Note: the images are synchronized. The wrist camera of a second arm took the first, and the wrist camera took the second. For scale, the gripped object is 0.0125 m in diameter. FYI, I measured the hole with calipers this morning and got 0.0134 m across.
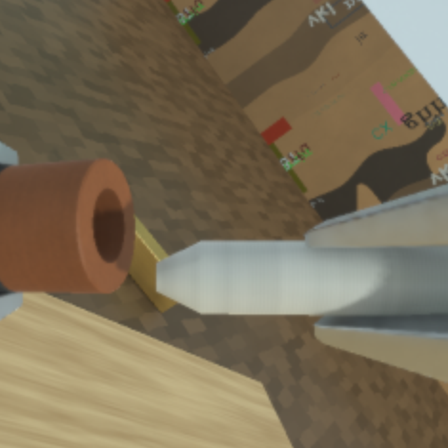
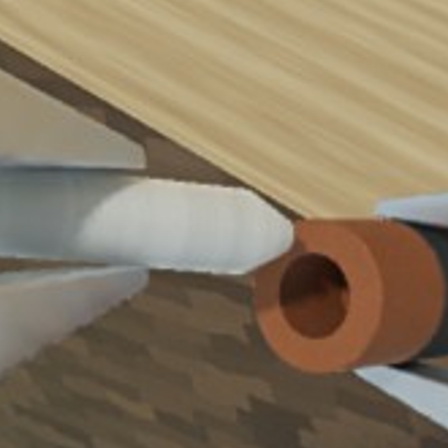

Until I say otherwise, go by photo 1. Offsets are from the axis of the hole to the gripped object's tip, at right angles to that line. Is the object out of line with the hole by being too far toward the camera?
No

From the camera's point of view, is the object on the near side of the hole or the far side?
The far side.

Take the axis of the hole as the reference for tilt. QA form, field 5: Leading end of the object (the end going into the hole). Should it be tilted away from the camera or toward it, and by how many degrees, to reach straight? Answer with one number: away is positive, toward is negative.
20°

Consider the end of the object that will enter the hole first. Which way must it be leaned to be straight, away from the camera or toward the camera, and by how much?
Away from the camera, 20°

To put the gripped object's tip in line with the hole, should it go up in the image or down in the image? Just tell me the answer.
up

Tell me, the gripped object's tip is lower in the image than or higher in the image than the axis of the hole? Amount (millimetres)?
lower, 9.2 mm
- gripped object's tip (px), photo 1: (156, 277)
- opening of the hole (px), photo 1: (109, 225)
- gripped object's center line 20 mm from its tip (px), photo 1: (276, 277)
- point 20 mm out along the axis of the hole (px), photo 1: (219, 222)
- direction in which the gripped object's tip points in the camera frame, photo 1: [-0.98, 0.01, 0.20]
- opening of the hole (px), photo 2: (313, 296)
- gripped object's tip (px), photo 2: (283, 235)
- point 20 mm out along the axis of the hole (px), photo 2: (231, 301)
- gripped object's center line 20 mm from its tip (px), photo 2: (166, 224)
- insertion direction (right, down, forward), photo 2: [0.68, 0.00, 0.73]
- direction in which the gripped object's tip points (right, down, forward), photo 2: [0.88, 0.08, 0.46]
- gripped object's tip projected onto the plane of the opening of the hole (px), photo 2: (315, 235)
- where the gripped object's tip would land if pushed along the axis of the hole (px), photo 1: (113, 277)
